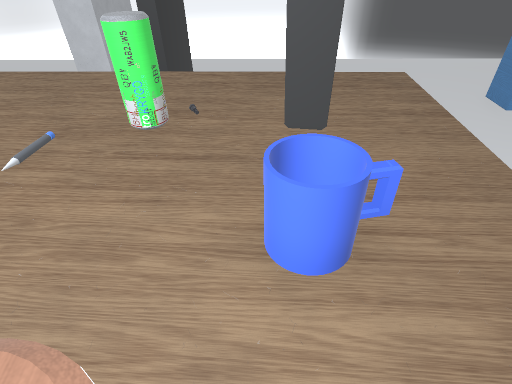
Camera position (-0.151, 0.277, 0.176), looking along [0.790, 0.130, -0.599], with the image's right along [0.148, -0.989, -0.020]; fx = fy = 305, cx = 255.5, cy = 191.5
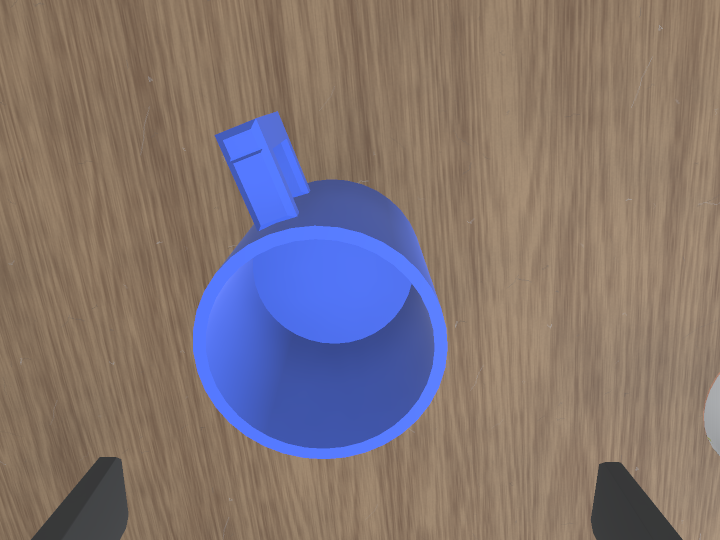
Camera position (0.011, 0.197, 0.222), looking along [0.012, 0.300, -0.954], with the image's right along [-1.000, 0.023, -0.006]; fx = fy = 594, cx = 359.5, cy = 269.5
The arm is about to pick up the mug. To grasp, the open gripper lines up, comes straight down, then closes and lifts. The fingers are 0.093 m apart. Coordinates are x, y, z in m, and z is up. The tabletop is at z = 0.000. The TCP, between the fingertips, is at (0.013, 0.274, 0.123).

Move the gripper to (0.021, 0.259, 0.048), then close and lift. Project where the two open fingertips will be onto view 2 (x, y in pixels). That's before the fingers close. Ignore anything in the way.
(183, 288) and (482, 291)

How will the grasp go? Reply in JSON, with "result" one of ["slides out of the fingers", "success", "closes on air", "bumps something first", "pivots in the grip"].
{"result": "success"}

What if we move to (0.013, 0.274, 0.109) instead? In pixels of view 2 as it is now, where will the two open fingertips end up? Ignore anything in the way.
(149, 446) and (571, 450)

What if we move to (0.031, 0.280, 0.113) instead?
(66, 479) and (493, 483)

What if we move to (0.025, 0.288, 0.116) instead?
(89, 521) and (518, 526)

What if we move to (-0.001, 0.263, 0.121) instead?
(190, 432) and (665, 437)

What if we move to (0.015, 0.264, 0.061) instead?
(194, 320) and (512, 323)
